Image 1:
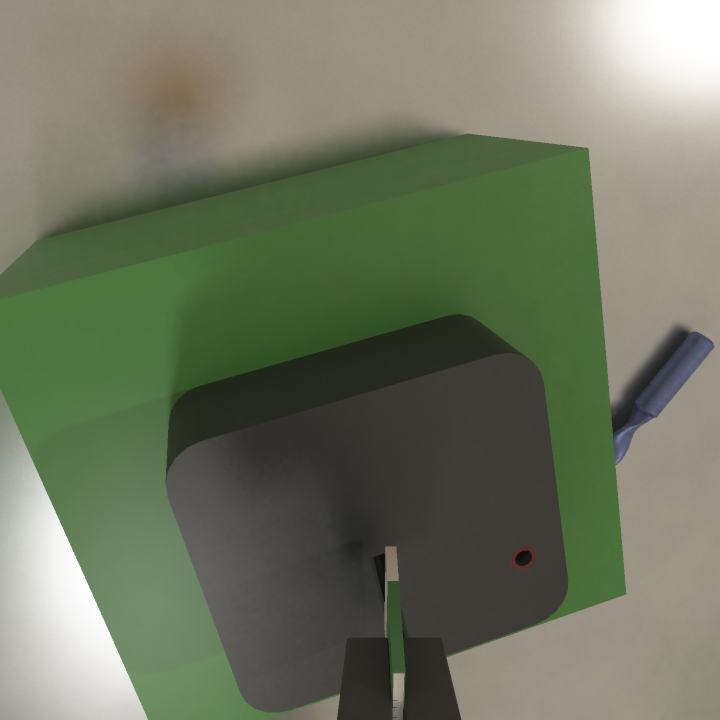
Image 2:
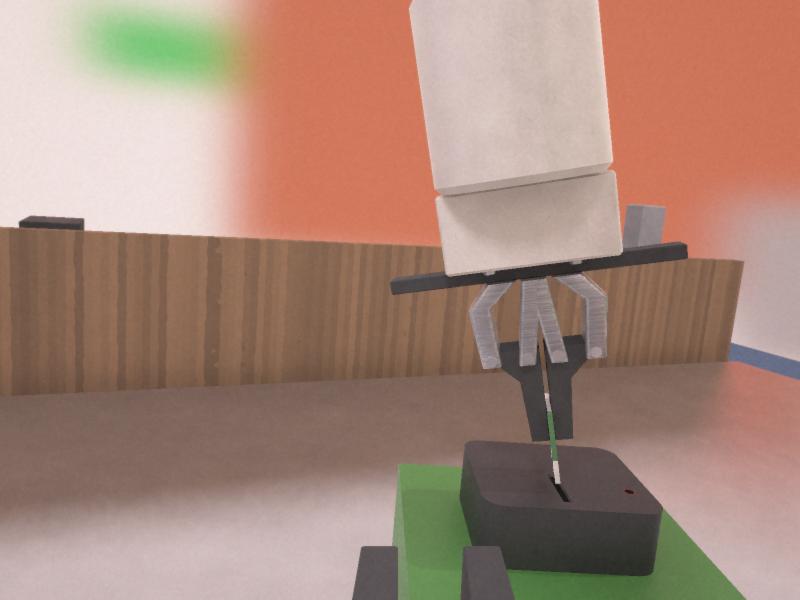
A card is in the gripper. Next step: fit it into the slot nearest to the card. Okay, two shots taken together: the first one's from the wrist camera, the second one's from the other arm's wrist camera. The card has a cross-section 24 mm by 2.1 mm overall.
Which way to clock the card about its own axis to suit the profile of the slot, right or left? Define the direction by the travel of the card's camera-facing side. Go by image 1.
left
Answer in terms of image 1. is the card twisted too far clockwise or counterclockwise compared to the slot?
clockwise
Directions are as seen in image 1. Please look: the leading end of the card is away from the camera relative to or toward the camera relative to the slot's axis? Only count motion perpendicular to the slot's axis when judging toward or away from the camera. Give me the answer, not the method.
toward
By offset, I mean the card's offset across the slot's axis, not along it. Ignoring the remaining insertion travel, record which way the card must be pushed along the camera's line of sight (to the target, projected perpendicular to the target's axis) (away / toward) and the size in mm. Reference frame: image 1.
Away, 6.4 mm
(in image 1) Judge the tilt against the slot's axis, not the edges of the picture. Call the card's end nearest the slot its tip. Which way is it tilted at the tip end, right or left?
right
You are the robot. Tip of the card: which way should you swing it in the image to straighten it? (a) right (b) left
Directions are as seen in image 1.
b
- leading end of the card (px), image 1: x=389, y=593
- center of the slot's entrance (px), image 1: x=390, y=602
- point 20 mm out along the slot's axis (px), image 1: x=418, y=670
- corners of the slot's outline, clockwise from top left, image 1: x=373, y=559, x=385, y=555, x=407, y=643, x=395, y=647
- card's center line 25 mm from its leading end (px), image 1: x=395, y=692
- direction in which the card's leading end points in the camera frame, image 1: [0.00, -0.39, 0.92]
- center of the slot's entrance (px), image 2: x=559, y=487
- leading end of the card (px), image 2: x=556, y=471
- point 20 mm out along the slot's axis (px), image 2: x=565, y=444
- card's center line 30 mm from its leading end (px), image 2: x=548, y=407
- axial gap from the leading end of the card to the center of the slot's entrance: 4.8 mm
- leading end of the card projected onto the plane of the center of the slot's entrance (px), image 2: x=554, y=481
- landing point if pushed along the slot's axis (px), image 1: x=384, y=579
